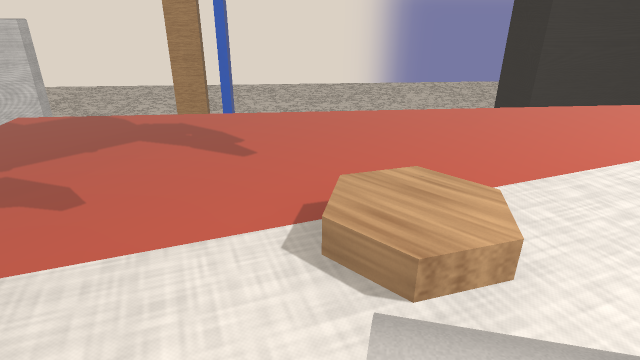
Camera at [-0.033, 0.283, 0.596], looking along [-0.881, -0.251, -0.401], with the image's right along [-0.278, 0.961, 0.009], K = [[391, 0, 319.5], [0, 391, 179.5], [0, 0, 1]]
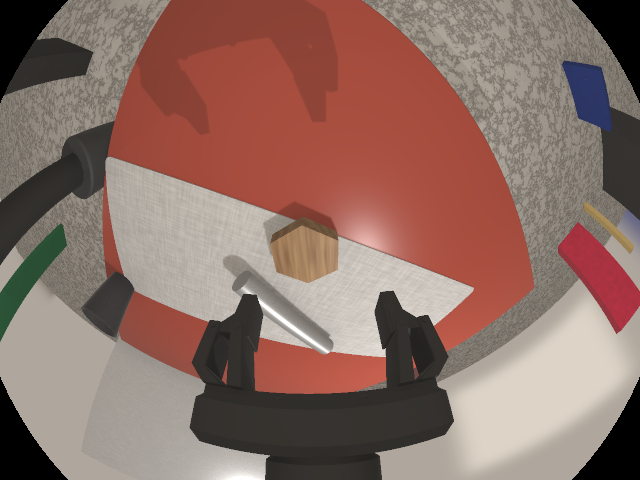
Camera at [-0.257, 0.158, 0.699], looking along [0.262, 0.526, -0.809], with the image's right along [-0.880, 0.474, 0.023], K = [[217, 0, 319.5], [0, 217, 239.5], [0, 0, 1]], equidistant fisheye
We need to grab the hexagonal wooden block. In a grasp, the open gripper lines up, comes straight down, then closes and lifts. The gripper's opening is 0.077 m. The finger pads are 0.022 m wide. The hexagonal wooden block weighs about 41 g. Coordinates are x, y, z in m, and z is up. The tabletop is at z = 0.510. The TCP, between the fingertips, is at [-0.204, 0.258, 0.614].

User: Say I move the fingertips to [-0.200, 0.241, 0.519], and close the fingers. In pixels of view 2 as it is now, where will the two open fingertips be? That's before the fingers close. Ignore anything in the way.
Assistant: [265, 215] and [344, 213]

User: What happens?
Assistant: A finger catches its edge, and pushes it aside.

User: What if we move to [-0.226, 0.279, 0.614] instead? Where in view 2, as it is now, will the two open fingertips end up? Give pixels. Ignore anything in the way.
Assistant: [305, 312] and [413, 305]

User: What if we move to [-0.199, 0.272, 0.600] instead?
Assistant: [269, 302] and [371, 299]

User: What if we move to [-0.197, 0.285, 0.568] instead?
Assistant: [281, 282] and [367, 280]

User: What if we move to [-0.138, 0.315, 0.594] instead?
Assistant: [250, 335] and [325, 336]

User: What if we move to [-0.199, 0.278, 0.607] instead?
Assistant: [273, 313] and [376, 310]

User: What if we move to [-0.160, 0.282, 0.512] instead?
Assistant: [259, 255] and [327, 254]

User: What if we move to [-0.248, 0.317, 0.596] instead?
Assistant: [352, 309] and [435, 301]

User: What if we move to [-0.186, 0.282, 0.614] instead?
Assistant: [262, 327] and [363, 326]
